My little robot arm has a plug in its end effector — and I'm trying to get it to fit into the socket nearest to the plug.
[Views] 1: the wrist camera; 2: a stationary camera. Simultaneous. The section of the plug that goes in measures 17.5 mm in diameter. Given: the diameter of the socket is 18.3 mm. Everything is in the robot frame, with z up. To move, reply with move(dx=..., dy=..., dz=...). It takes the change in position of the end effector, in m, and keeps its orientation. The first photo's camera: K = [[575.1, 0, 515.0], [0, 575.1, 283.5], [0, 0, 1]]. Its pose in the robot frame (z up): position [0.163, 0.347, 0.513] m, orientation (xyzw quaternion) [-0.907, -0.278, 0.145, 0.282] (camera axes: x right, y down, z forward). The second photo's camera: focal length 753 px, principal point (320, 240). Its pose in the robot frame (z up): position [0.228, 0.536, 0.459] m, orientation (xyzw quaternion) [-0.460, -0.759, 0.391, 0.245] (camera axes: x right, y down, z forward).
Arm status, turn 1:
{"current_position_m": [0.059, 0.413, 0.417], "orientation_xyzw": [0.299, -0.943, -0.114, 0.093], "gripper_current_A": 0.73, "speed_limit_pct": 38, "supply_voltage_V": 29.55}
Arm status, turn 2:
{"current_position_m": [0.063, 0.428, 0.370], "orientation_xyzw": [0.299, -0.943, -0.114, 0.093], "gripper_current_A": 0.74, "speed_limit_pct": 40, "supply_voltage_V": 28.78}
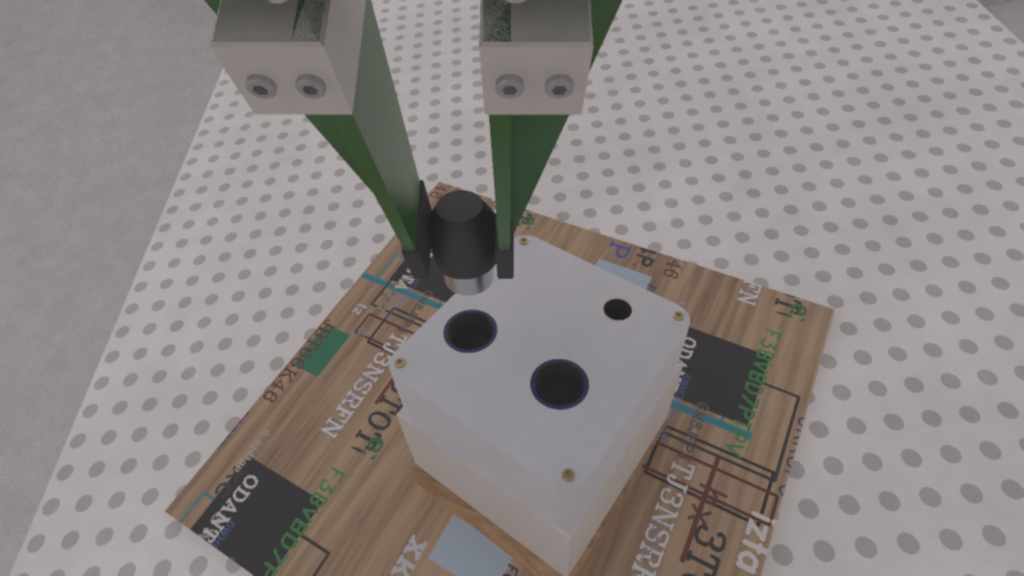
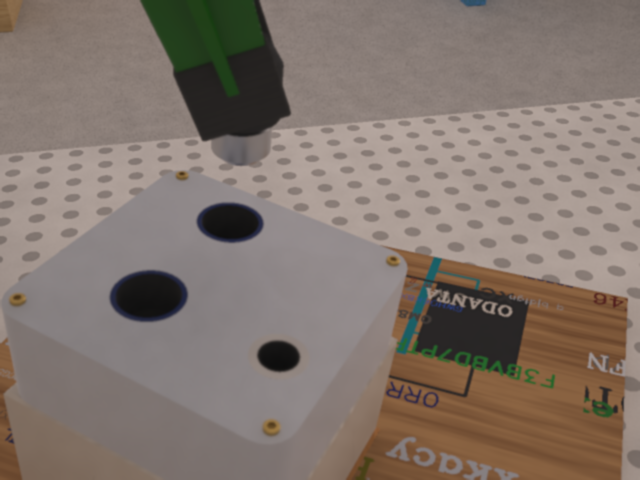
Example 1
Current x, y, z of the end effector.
[0.063, 0.428, 0.370]

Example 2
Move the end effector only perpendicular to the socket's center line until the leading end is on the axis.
move(dx=-0.001, dy=-0.003, dz=0.000)
